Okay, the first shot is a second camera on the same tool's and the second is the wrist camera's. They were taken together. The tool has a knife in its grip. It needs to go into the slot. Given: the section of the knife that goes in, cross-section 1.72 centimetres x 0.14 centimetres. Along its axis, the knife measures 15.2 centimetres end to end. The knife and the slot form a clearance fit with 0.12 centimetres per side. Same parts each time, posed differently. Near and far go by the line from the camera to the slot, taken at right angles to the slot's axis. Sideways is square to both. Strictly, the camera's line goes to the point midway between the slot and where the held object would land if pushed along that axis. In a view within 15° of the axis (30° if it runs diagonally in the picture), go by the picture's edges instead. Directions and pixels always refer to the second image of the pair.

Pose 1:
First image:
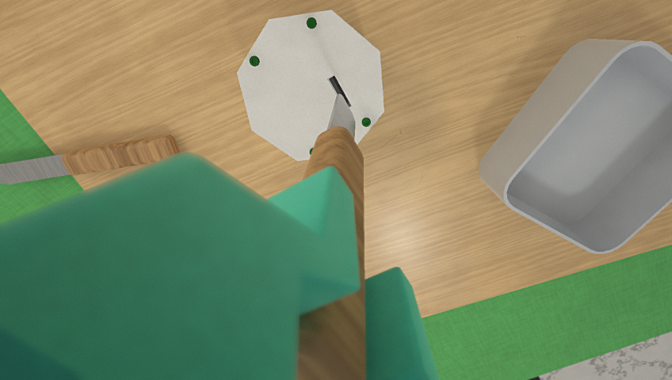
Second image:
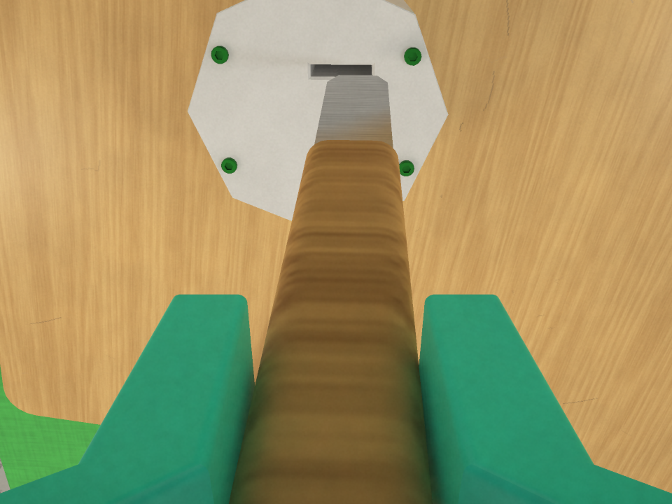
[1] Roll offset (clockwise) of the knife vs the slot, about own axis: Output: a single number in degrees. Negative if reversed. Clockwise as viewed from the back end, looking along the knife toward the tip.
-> 0

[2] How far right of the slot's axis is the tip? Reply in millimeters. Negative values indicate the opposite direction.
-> 5.4

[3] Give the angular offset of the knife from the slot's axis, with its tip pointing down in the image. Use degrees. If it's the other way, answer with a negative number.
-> -6

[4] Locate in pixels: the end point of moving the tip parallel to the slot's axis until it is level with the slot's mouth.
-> (358, 69)

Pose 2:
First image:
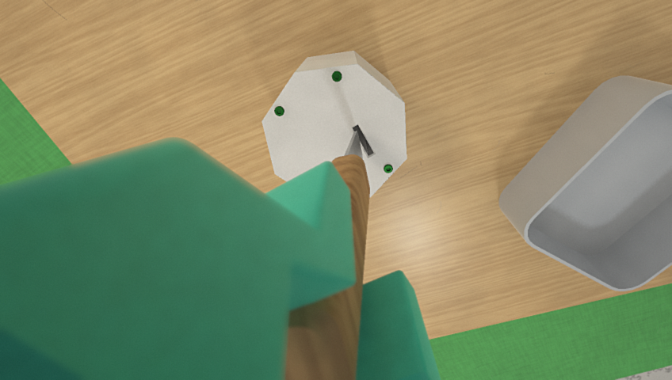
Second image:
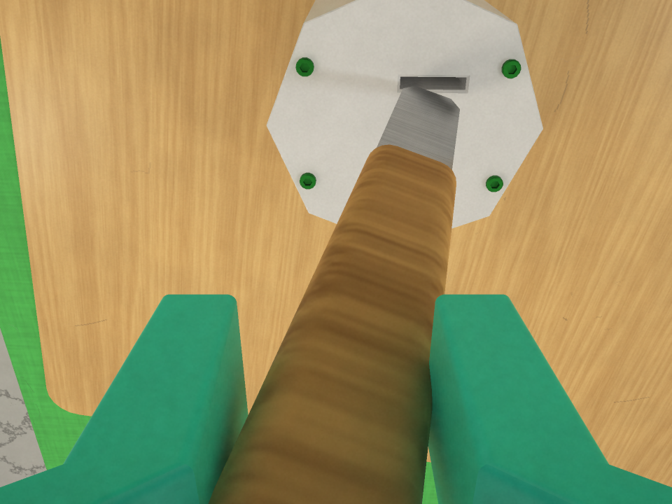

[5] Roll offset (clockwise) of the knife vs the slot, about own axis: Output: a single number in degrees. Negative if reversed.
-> 17

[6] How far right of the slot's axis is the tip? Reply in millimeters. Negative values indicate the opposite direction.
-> -1.1

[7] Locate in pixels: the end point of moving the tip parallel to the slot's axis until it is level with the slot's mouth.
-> (432, 91)

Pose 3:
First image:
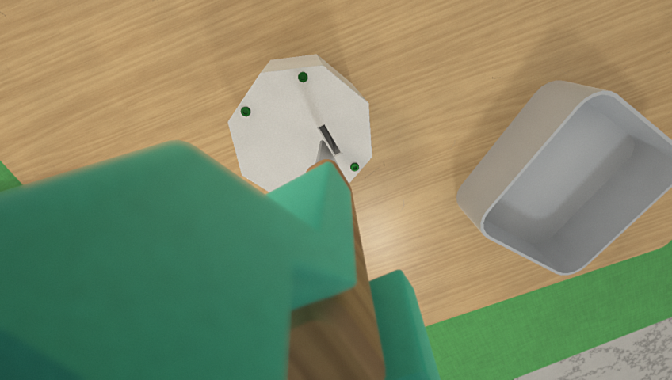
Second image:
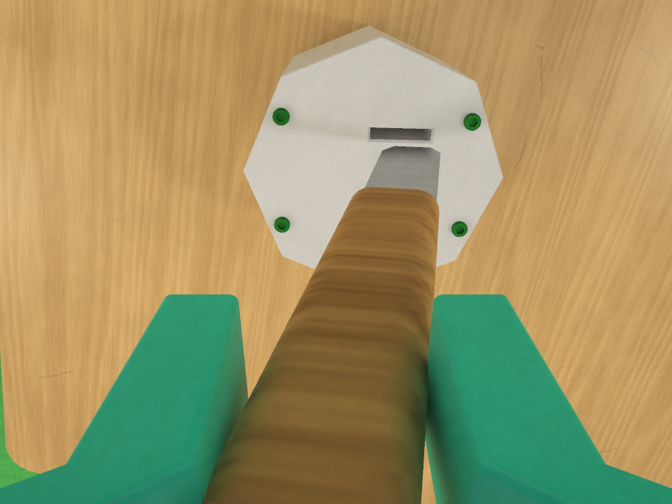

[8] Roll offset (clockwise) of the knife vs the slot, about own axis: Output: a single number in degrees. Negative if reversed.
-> -2

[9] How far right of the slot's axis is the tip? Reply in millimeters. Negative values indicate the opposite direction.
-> 3.1

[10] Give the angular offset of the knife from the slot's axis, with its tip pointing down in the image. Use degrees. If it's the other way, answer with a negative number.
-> 0

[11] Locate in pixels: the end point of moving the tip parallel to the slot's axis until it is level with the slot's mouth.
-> (410, 143)
